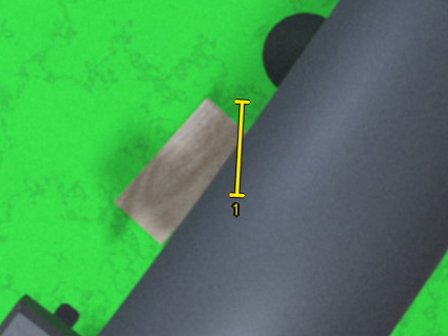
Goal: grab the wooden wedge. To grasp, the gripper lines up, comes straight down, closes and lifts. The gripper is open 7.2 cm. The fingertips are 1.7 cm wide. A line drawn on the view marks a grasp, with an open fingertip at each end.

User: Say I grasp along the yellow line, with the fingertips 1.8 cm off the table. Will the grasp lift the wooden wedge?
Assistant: No.
